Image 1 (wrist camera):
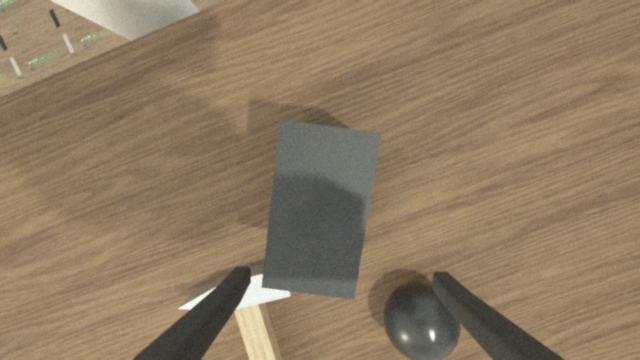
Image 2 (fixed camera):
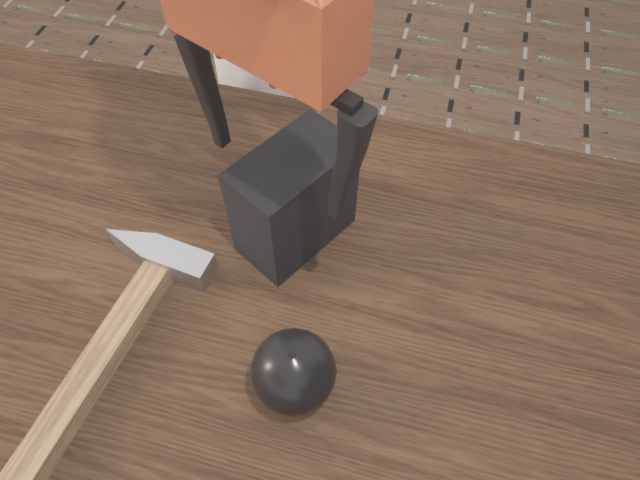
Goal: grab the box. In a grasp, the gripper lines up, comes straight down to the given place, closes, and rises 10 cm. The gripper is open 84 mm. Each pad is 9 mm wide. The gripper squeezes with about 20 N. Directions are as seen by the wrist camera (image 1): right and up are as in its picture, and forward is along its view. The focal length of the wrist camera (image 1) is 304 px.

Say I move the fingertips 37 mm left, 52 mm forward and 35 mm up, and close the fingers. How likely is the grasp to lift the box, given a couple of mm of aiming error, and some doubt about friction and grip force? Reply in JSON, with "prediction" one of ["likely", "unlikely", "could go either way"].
{"prediction": "unlikely"}

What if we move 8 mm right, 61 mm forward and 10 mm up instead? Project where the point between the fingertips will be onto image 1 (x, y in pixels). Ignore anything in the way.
(347, 233)

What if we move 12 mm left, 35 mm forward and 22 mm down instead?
(315, 297)

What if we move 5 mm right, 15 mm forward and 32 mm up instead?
(349, 206)

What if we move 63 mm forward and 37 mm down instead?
(334, 302)

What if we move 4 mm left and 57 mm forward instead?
(329, 250)

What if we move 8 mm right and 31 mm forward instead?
(352, 260)

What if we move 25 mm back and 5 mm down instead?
(345, 313)

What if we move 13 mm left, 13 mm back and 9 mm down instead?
(312, 309)
